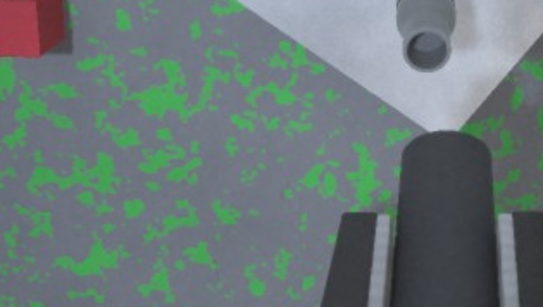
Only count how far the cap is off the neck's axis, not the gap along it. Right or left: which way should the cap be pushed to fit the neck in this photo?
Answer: It should be pushed to the left.
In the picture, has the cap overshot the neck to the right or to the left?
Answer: It has overshot to the right.
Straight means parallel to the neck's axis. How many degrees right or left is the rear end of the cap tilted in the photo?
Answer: 4° left.
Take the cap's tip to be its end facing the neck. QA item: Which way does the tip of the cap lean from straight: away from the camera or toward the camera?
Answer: The tip leans 21° toward the camera.
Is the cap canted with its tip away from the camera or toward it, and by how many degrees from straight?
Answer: Tip toward the camera, 21°
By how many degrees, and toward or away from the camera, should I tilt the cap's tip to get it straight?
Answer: 21 degrees, away from the camera.
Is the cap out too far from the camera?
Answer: Yes
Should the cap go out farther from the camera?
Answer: No
